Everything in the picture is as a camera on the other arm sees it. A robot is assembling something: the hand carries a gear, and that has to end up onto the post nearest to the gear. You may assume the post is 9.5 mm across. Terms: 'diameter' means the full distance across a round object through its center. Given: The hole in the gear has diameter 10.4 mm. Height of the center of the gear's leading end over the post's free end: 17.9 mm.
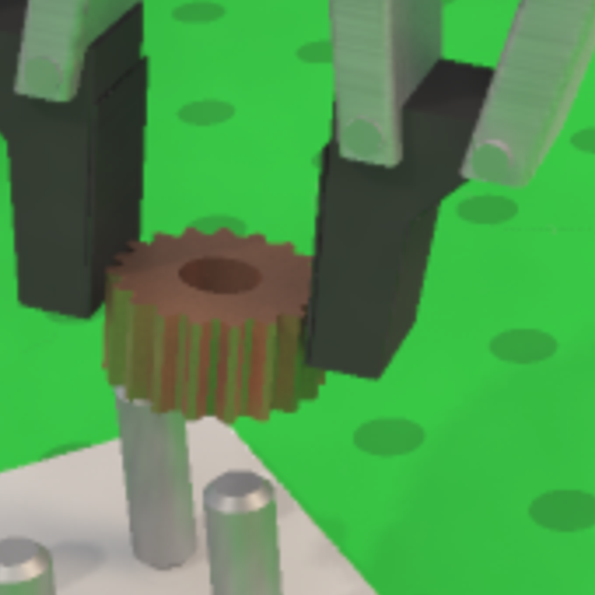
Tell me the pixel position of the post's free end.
(237, 483)
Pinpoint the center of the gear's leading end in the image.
(214, 370)
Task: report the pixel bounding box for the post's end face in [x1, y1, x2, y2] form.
[213, 470, 262, 496]
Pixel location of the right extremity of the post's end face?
(262, 481)
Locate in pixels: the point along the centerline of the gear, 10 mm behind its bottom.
(219, 299)
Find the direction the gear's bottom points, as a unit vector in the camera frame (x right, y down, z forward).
[-0.10, 0.86, 0.51]
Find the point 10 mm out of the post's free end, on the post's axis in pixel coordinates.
(232, 418)
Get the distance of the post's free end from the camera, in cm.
34.4 cm
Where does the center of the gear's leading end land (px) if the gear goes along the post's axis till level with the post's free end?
(225, 488)
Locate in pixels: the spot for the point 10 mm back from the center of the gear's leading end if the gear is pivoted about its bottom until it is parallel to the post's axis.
(208, 301)
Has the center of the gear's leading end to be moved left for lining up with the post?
no
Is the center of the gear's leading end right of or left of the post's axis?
left
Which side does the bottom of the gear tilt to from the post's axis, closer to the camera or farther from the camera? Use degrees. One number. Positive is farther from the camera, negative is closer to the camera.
-3
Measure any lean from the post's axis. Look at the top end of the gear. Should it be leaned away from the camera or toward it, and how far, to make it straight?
Toward the camera, 3 degrees
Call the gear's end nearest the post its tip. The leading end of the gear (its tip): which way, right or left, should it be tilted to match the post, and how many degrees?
Right, 8°
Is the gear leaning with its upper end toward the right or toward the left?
Its upper end is leaning toward the right.
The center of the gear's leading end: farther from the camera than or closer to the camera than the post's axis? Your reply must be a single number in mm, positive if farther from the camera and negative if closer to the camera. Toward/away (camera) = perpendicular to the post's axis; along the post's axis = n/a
-1.0
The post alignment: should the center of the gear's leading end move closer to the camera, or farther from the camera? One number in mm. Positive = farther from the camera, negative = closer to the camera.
1.0
